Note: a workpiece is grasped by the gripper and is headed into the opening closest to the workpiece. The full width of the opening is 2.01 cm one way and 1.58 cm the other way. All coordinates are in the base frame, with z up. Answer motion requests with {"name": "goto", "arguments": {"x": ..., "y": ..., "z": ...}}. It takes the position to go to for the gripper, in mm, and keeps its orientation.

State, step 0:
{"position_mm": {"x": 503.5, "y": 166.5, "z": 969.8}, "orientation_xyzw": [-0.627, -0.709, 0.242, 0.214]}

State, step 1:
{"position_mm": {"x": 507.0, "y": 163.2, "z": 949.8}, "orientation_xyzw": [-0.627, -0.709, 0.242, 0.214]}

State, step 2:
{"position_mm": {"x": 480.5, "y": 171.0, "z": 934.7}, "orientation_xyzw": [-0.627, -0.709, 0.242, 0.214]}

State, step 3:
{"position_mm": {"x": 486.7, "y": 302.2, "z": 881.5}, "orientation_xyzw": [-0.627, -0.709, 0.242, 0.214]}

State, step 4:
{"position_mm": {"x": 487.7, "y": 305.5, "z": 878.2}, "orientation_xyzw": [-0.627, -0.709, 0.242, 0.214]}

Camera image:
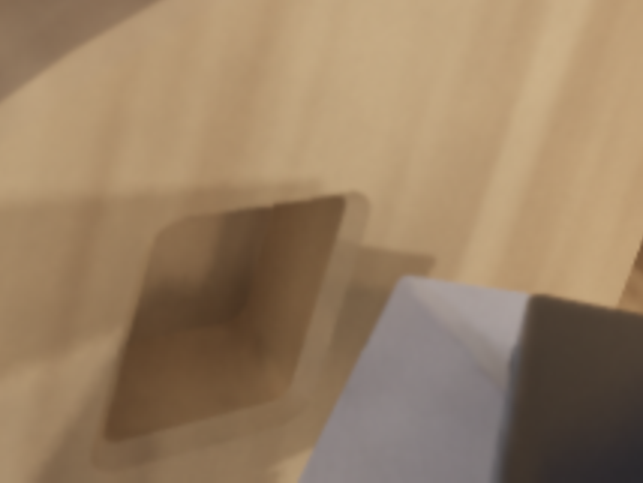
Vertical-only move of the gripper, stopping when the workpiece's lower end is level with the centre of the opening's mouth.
{"name": "goto", "arguments": {"x": 487.7, "y": 305.5, "z": 870.6}}
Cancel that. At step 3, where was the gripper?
{"x": 486.7, "y": 302.2, "z": 881.5}
